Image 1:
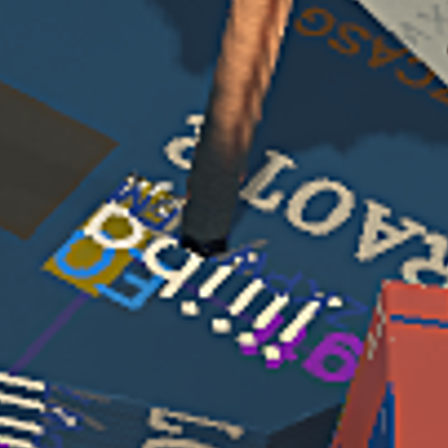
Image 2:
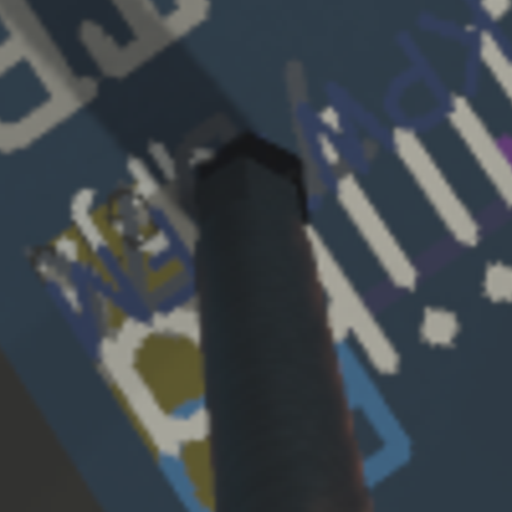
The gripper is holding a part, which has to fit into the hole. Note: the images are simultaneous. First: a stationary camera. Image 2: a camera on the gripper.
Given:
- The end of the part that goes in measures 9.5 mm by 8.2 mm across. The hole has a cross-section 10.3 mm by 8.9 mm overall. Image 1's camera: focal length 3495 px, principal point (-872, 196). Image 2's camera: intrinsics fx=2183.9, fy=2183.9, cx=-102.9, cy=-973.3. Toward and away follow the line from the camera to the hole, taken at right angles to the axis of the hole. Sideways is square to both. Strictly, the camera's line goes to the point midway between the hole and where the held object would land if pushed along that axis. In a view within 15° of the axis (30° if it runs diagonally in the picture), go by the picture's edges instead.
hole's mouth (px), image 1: (204, 238)
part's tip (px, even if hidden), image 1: (202, 226)
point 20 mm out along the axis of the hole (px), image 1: (224, 163)
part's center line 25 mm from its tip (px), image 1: (227, 131)
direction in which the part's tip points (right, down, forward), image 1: [0.05, 0.68, 0.73]
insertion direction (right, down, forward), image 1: [0.04, 0.68, 0.73]
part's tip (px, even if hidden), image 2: (246, 213)
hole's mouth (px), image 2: (252, 194)
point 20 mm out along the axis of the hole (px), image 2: (269, 294)
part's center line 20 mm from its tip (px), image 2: (263, 318)
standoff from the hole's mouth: 2.9 mm
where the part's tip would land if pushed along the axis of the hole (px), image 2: (244, 200)
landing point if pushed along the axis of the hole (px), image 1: (200, 236)
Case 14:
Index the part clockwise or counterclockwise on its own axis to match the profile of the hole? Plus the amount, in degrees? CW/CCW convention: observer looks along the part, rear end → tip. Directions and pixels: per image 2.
2° counterclockwise
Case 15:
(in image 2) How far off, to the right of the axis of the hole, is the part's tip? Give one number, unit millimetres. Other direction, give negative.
-0.8
